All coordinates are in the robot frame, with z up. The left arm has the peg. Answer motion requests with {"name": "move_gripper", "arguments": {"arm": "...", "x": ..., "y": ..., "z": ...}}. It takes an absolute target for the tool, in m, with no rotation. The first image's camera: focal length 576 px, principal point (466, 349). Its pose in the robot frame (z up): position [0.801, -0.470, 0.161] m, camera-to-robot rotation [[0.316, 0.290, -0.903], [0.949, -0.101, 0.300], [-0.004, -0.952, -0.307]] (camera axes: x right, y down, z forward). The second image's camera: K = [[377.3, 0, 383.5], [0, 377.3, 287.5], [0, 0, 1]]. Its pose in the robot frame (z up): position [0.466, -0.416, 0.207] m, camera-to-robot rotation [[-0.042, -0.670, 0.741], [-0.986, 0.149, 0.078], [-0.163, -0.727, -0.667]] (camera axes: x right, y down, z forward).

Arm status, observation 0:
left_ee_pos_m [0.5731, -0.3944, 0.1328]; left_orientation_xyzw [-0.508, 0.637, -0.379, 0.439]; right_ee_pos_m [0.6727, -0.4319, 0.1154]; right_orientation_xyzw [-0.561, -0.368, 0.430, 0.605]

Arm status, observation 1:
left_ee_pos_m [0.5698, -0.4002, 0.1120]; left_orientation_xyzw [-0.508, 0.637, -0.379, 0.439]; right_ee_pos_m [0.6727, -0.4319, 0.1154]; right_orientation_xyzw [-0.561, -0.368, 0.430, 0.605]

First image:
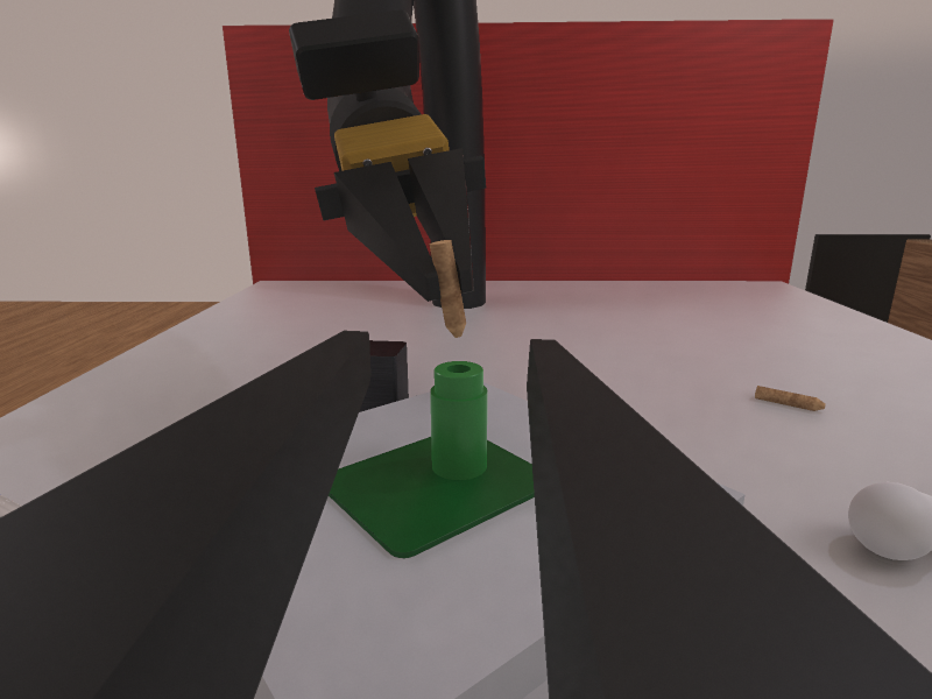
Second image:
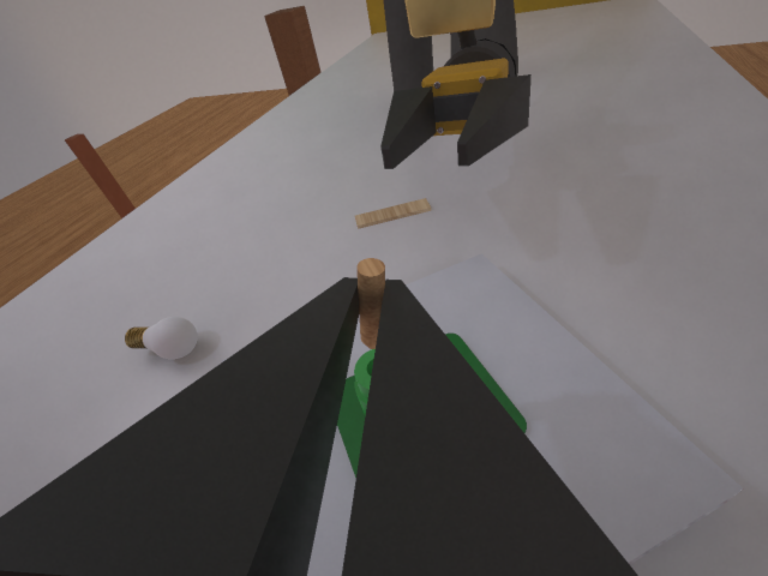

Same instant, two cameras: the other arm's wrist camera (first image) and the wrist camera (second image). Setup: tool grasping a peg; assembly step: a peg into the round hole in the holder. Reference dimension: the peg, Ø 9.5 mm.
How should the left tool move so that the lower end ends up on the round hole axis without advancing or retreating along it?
{"name": "move_gripper", "arguments": {"arm": "left", "x": 0.5701, "y": -0.4002, "z": 0.1120}}
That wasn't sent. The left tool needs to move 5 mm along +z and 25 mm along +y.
{"name": "move_gripper", "arguments": {"arm": "left", "x": 0.5698, "y": -0.3752, "z": 0.1170}}
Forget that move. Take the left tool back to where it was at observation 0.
{"name": "move_gripper", "arguments": {"arm": "left", "x": 0.5731, "y": -0.3944, "z": 0.1328}}
